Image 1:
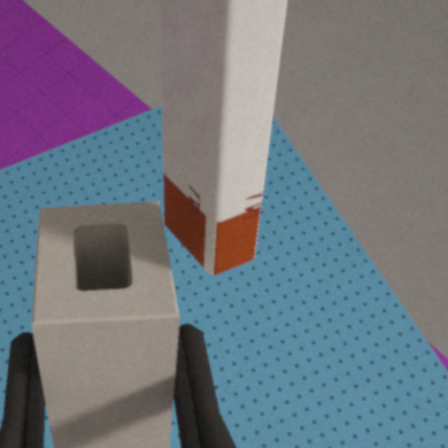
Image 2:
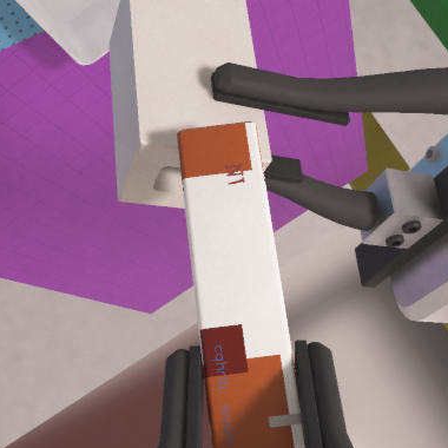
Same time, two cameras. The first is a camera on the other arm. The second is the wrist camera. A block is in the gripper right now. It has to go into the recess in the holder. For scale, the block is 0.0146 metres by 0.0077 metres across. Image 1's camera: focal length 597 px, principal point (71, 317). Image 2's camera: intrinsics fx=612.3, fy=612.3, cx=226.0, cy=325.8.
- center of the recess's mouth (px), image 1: (101, 255)
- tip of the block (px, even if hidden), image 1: (207, 243)
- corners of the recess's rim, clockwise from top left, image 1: (73, 225), (126, 222), (133, 288), (73, 291)
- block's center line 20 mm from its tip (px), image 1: (212, 125)
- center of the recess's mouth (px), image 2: (192, 182)
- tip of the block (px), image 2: (216, 134)
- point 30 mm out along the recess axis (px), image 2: (207, 314)
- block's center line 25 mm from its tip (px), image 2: (233, 257)
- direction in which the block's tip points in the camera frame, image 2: [-0.12, -0.95, 0.29]
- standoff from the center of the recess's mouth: 0.5 mm
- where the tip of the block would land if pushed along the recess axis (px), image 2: (216, 132)
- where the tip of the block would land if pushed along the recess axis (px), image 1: (207, 246)
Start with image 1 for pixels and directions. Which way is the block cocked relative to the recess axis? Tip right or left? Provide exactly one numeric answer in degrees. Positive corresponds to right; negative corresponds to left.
3
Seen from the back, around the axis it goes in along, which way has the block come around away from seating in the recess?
Counterclockwise
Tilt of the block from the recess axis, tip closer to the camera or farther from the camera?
farther
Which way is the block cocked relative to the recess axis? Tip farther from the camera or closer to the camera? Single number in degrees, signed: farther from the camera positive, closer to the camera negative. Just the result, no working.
2
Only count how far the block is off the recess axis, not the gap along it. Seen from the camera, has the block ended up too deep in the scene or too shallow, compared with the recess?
Too deep
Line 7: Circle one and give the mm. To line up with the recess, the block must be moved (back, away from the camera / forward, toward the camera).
Forward, toward the camera, 2.5 mm
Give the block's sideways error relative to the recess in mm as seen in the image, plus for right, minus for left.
+16.1 mm
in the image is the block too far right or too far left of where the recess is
too far right
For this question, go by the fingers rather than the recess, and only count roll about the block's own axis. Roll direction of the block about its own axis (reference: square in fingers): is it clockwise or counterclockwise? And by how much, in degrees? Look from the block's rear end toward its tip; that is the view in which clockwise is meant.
1° clockwise
